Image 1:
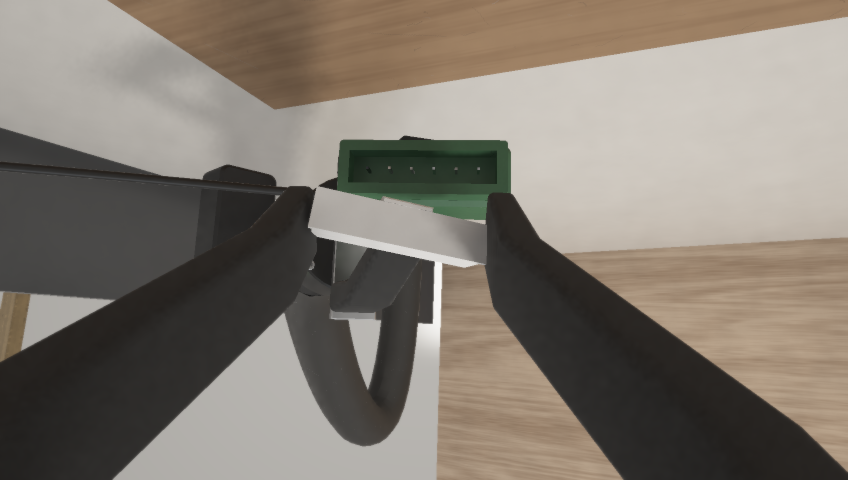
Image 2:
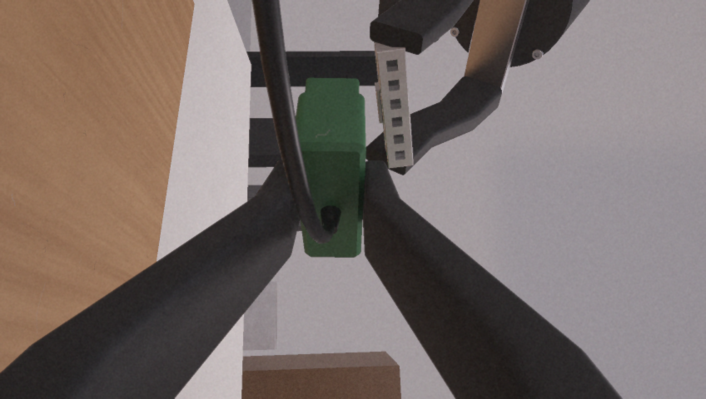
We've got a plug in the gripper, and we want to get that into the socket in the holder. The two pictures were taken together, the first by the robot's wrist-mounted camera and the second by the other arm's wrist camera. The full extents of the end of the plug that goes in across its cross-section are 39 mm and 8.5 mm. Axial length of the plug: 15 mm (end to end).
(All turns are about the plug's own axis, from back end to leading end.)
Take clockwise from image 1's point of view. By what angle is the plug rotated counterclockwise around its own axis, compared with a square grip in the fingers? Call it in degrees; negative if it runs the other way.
-9
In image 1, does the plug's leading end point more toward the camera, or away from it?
away
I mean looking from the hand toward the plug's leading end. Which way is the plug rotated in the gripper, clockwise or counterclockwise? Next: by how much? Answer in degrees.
clockwise, 9°
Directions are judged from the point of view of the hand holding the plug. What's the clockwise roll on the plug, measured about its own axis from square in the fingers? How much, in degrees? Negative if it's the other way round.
9
